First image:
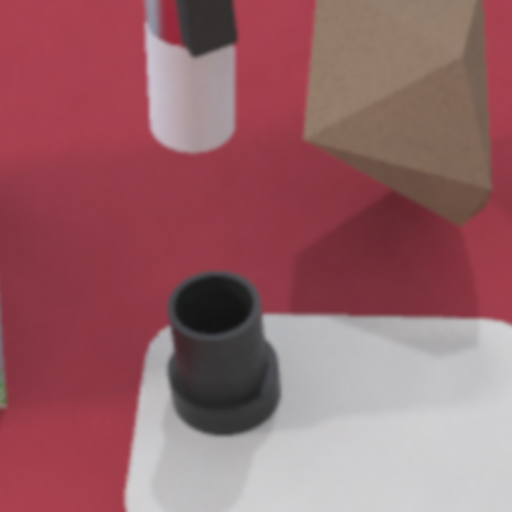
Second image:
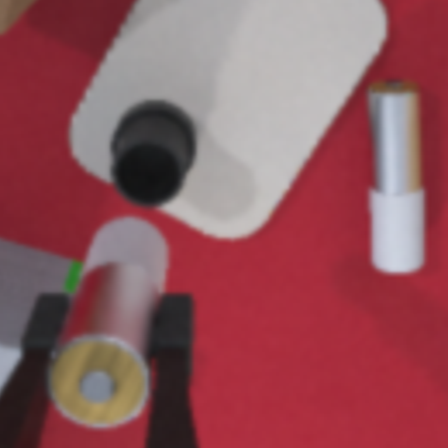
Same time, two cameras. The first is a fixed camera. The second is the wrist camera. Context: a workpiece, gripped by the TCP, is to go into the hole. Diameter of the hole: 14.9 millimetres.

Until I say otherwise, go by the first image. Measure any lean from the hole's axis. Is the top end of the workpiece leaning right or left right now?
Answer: Right
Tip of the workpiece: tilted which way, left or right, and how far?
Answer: 5° to the left
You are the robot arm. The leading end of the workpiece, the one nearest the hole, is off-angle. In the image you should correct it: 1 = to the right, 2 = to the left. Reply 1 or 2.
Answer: 1
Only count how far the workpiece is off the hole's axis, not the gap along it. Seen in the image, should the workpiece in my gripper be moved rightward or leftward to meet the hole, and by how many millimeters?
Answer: Leftward, 0.8 mm
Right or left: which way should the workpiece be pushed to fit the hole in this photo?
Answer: It should be pushed to the left.
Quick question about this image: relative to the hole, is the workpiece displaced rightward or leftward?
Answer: It's displaced rightward.
